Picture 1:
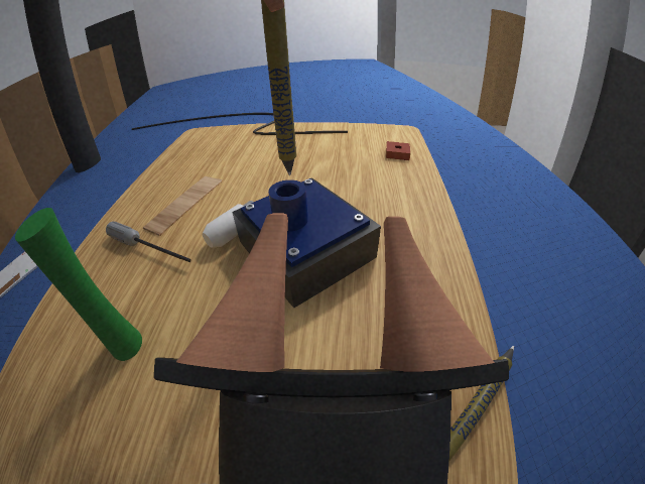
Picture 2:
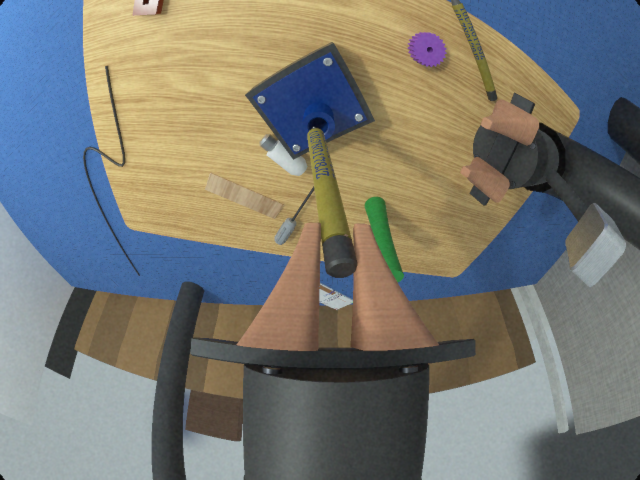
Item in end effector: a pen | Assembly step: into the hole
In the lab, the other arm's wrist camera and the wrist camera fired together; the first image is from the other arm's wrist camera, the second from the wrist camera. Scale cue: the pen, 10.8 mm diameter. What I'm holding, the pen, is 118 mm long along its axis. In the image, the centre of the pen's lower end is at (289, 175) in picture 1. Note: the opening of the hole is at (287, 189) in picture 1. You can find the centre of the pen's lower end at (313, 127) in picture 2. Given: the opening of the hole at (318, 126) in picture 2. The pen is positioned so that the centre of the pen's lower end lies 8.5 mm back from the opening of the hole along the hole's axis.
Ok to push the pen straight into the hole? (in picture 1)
Not yet. Tilt the pen's rear end 6 degrees further from the camera, pivoting on its leading end. Shift the pen 2.7 mm to the left and 2.9 mm nearer to the camera. Then push it straight in.
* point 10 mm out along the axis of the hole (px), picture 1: (285, 176)
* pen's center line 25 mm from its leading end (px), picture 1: (286, 140)
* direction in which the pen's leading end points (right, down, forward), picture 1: [0.04, 0.68, 0.74]
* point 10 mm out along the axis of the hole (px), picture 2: (318, 132)
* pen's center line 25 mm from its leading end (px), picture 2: (317, 142)
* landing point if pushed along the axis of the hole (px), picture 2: (314, 123)
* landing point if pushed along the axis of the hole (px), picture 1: (291, 186)
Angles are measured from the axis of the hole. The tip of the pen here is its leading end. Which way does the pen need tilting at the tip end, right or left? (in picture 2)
Right
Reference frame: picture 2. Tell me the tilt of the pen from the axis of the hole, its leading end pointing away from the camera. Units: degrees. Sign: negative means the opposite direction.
0
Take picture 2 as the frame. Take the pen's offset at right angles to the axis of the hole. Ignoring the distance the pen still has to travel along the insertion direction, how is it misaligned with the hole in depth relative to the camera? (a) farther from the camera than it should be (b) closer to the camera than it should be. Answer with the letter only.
b
